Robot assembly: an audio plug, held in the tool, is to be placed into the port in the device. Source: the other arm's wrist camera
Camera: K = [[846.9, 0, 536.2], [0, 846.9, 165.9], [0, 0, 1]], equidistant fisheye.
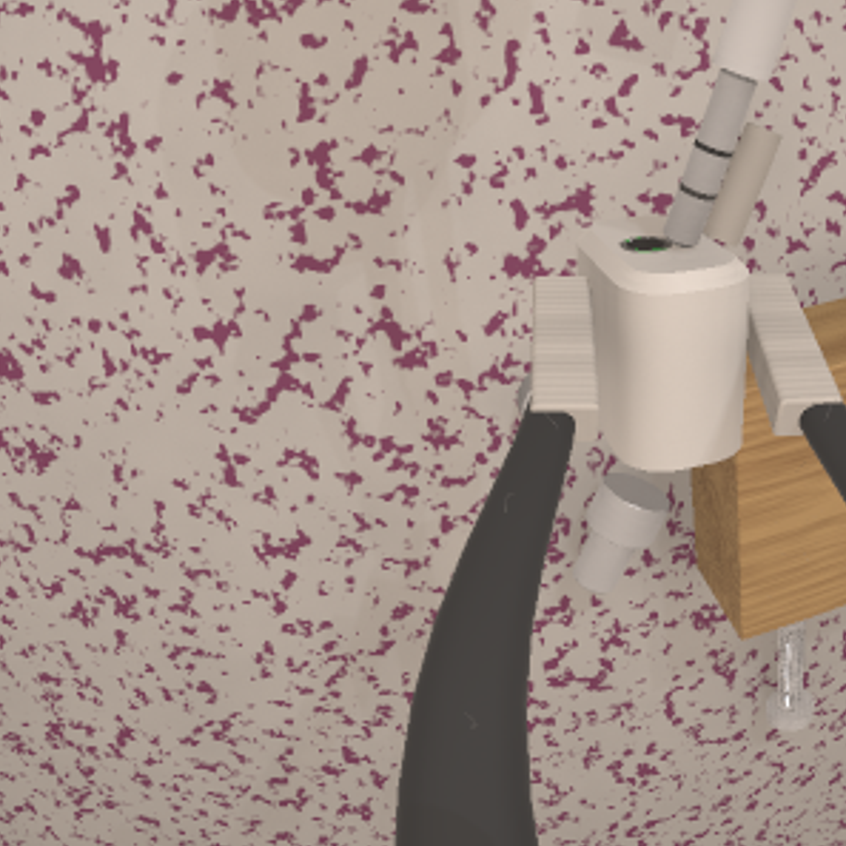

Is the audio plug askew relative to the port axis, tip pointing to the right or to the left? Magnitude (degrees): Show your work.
Tip at (678, 241)
30 mm back along its center line: (740, 71)
If it were straight, that would be at (676, 59)
The difference has a component of 63.6 px to the right
At about 6.3 px/mm, that's 63.6 / 6.3 = 10.1 mm
Its tail end leans asin(10.1 / 30) = 20° that way, so its tip points to the left
Answer: 20 degrees left
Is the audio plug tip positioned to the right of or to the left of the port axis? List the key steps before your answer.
Tip at (678, 241), port at (645, 244)
Gap along the axis ≈ 0.9 mm
Pushed straight in, it lands at (678, 247)
Its miss has a component of 32.7 px to the right
Scale that way ≈ 5.98 px/mm
Offset = 32.7 / 5.98 = 5.5 mm
Answer: Right
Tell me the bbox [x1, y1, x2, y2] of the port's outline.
[626, 238, 665, 250]
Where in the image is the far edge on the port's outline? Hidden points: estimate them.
(646, 238)
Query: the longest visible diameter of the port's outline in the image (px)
40
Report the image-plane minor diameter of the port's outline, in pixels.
12
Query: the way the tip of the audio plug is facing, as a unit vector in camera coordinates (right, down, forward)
[-0.28, 0.91, 0.29]
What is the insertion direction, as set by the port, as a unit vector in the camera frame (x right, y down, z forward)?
[0.05, 0.98, 0.21]
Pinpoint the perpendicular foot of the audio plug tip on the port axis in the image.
(645, 239)
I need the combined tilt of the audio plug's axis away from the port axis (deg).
20
